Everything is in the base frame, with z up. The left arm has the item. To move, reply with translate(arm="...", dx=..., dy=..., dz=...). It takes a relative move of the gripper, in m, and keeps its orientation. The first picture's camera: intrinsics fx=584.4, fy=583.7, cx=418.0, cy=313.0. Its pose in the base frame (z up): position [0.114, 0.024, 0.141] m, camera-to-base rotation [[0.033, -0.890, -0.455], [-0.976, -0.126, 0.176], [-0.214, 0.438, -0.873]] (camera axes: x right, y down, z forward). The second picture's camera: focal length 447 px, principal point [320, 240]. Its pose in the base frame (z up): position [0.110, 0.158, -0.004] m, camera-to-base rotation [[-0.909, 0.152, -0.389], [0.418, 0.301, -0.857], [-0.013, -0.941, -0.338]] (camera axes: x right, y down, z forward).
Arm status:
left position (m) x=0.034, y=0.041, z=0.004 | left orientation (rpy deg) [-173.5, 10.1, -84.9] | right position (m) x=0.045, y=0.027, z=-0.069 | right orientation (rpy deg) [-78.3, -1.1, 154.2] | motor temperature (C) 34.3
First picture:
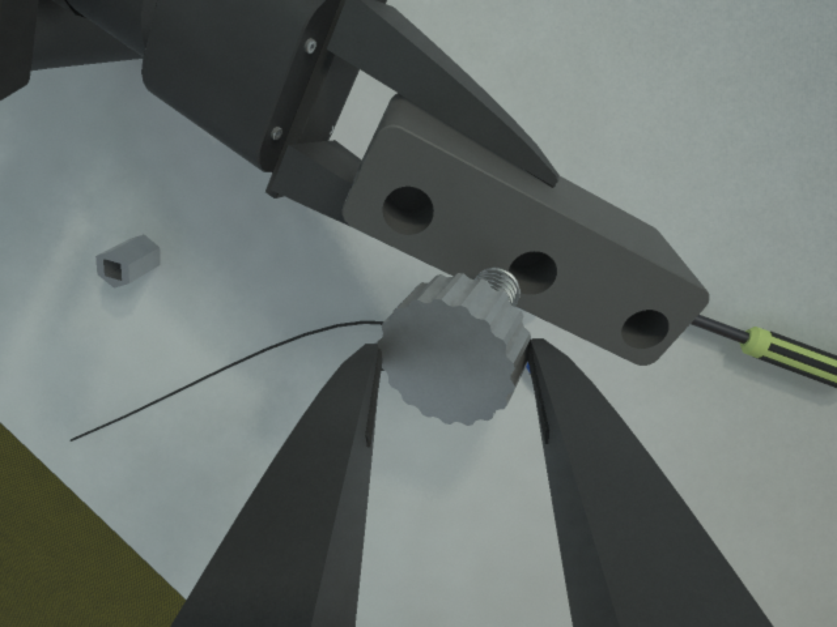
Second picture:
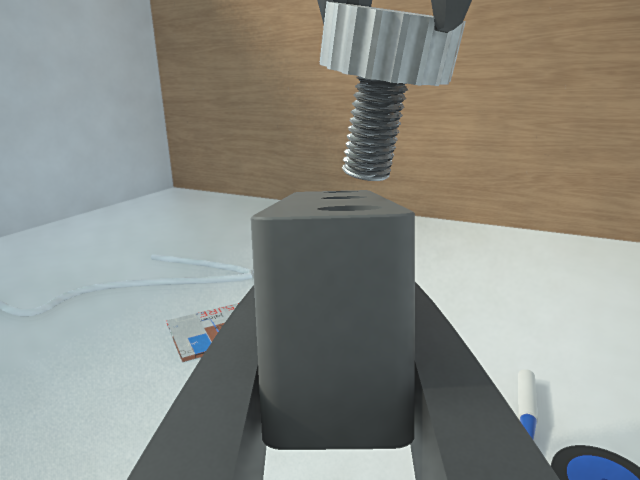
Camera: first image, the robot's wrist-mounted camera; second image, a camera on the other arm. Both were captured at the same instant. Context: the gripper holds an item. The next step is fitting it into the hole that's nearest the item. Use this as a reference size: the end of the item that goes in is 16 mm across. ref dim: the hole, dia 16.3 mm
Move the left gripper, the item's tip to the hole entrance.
translate(arm="left", dx=0.002, dy=-0.011, dz=-0.010)
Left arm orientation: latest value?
[-173.5, 10.1, -84.9]
